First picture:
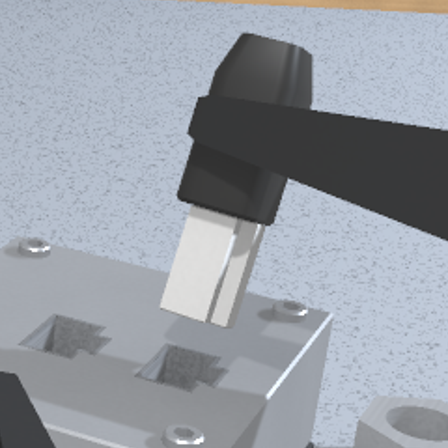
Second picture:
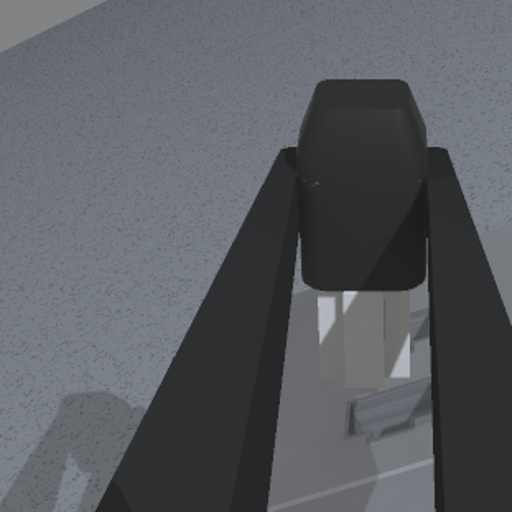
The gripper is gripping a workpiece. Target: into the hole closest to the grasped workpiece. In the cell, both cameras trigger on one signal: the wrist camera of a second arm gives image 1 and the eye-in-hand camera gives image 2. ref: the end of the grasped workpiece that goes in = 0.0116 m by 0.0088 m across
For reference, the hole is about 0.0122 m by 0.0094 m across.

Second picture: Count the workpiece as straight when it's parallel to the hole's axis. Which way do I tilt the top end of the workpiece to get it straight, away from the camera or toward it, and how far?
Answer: Away from the camera, 10 degrees
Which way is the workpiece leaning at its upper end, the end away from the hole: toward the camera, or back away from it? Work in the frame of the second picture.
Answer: Toward the camera
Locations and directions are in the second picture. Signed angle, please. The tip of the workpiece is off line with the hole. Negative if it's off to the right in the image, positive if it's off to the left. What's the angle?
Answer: 19°
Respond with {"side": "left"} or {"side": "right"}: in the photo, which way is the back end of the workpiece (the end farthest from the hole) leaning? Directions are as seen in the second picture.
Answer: {"side": "right"}
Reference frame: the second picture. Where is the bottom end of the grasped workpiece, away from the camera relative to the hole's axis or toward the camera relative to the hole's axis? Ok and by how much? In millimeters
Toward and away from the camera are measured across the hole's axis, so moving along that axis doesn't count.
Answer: 1 mm toward
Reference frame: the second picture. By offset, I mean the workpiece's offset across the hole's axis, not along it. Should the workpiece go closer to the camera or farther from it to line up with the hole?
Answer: Farther
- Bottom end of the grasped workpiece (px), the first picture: (191, 316)
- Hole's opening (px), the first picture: (178, 367)
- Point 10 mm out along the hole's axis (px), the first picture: (187, 302)
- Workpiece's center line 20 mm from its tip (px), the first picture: (235, 178)
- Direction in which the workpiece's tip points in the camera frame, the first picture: [-0.28, 0.95, 0.11]
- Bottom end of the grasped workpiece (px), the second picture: (365, 362)
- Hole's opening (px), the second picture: (391, 406)
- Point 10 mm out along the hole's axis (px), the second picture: (364, 347)
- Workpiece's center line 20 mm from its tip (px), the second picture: (364, 232)
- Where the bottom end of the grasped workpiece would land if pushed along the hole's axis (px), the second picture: (388, 412)
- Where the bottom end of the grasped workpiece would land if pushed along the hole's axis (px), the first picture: (184, 369)
